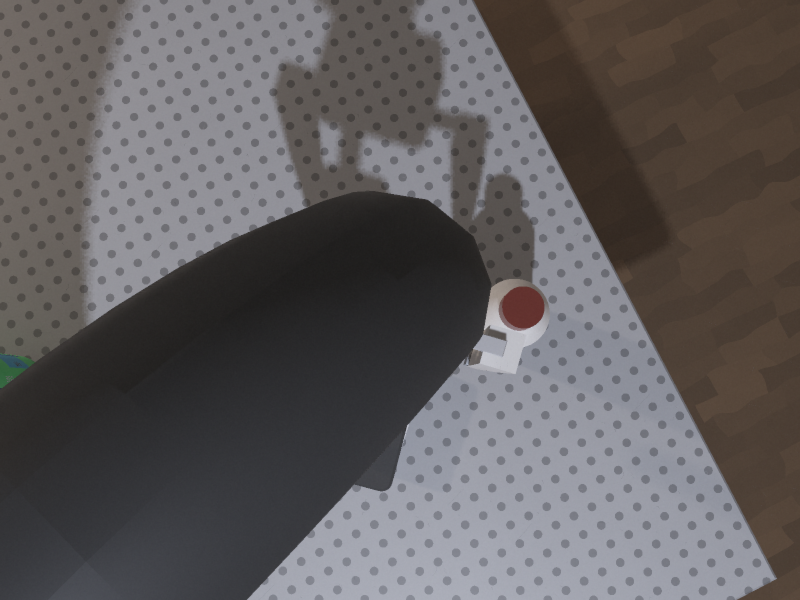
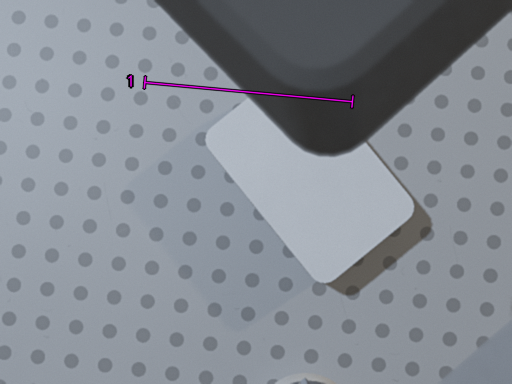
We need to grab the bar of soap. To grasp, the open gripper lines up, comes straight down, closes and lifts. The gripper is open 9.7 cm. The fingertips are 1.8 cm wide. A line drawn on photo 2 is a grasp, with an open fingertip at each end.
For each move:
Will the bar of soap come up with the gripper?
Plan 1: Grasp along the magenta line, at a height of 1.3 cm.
No.
